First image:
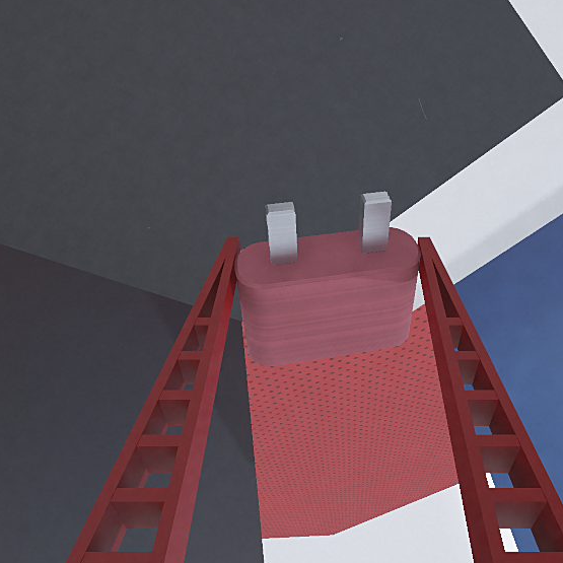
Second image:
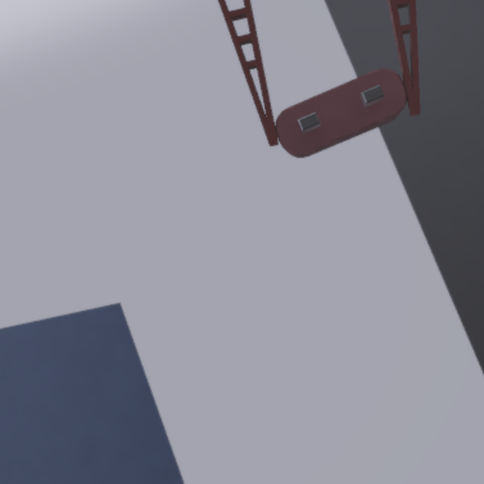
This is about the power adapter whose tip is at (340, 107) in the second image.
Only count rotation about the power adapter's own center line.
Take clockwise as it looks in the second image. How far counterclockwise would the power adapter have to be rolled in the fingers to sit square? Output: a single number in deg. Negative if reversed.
-11

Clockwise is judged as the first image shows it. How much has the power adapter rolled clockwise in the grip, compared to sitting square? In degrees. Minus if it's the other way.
-11

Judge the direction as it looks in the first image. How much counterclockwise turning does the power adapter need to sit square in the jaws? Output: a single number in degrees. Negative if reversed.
-11
